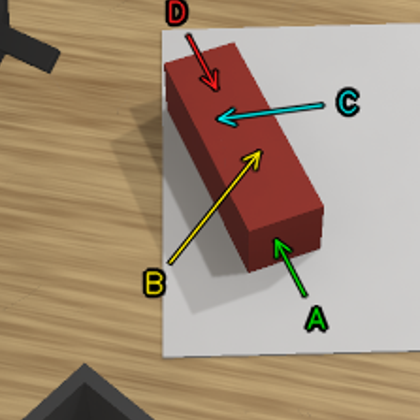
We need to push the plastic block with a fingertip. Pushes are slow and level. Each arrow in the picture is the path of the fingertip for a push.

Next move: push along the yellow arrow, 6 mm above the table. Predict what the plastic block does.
It slides, and turns counterclockwise by about 20° (seen from above).
